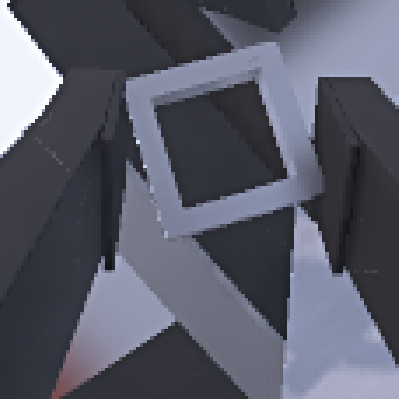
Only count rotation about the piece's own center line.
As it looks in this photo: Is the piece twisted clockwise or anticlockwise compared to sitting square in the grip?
Anticlockwise
